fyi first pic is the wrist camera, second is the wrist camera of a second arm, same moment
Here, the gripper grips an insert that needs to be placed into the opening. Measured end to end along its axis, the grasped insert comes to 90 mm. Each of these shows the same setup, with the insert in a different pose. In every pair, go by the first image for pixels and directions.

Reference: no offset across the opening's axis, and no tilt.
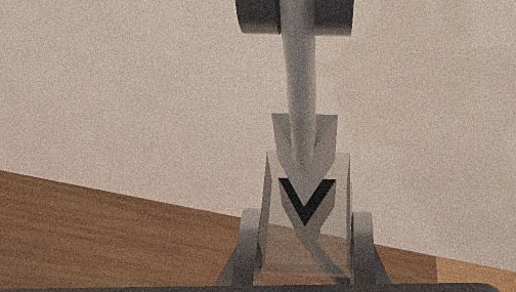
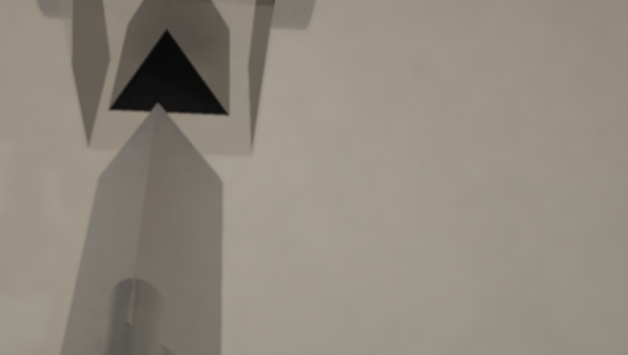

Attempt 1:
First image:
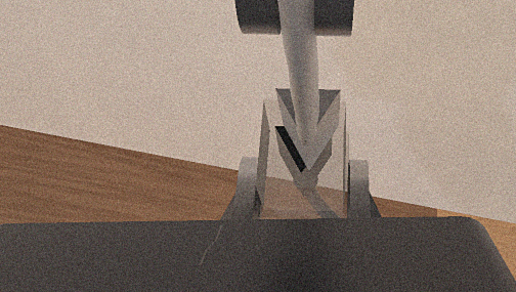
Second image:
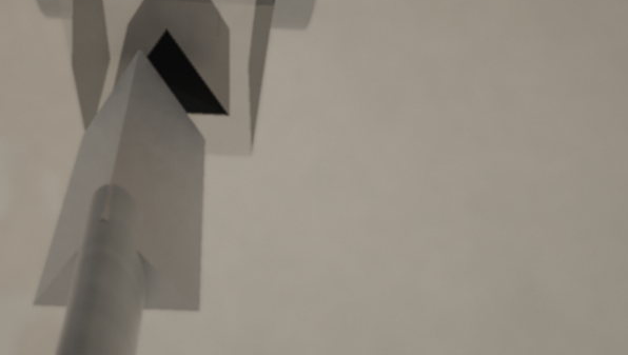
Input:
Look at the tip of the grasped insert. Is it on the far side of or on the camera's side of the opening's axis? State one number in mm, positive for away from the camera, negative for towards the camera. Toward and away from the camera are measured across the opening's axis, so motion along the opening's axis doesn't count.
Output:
-2
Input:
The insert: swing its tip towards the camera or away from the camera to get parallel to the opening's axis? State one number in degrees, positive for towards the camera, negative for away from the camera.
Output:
5
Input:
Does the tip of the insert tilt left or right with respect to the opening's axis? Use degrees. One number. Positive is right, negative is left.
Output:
1
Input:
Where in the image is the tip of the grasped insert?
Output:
(310, 140)
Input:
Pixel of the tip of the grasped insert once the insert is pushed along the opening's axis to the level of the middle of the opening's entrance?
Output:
(310, 150)

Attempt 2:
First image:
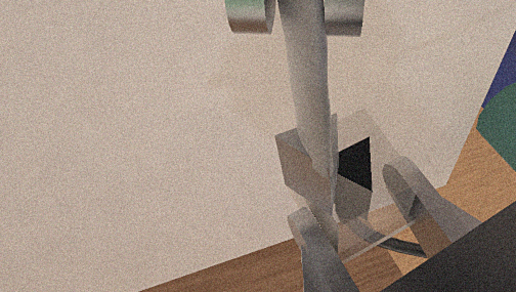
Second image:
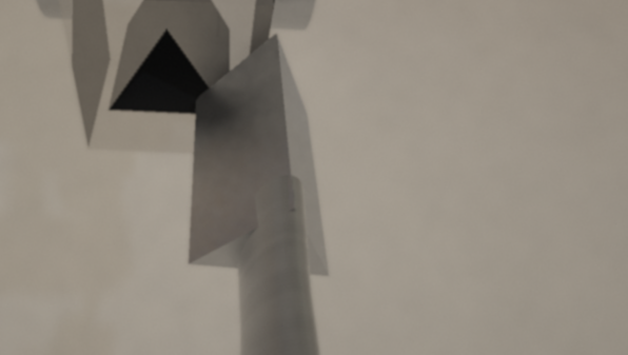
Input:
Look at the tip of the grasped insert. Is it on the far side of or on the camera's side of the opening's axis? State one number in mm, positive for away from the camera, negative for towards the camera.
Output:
-7
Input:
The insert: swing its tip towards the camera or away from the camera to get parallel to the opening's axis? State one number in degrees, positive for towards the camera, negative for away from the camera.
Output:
-3
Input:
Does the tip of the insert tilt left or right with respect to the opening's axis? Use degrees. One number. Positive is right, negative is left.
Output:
2
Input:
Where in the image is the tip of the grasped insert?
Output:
(318, 189)
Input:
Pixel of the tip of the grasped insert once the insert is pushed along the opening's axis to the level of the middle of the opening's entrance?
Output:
(318, 189)

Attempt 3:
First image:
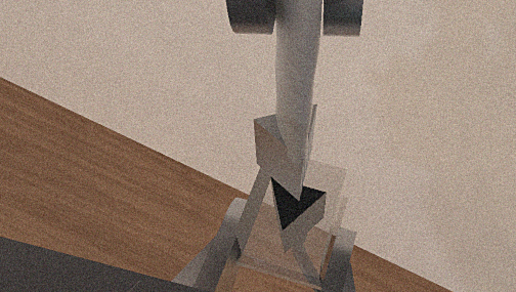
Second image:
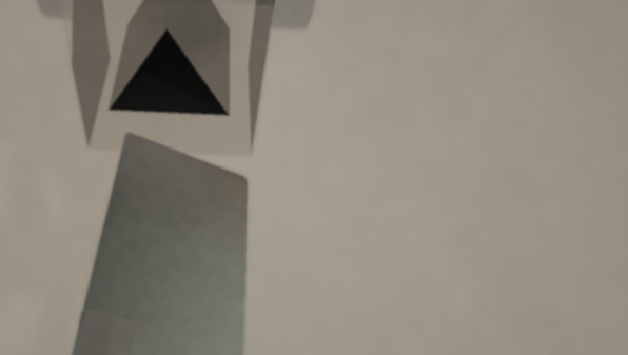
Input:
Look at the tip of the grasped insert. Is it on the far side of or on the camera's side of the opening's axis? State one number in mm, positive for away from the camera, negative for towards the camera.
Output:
2
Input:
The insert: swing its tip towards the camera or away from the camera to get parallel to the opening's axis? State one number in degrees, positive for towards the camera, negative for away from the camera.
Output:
1
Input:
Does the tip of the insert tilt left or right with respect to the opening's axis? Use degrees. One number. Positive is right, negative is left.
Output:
-2
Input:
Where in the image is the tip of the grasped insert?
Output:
(289, 172)
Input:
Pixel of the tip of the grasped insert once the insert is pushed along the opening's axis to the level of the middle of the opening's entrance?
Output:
(290, 191)
